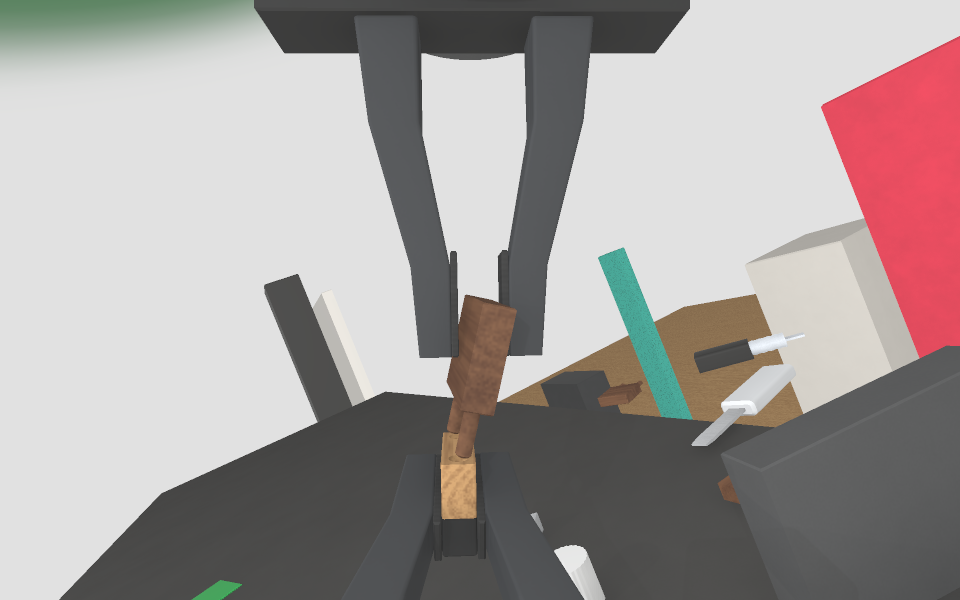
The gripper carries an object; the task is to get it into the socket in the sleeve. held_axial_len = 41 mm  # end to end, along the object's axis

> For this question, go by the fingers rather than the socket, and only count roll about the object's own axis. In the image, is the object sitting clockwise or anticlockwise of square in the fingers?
anticlockwise
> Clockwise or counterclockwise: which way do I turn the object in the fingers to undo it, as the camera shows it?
clockwise
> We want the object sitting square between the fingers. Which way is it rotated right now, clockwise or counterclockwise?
Right now it's rotated counterclockwise, by 8°.
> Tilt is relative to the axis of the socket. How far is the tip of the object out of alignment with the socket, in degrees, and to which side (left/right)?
13 degrees, left
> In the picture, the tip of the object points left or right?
left
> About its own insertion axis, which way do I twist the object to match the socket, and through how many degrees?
Clockwise, through 8 degrees.
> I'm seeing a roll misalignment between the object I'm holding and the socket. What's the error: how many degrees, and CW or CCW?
8° CCW
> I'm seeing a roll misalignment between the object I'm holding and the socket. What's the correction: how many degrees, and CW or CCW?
8° CW
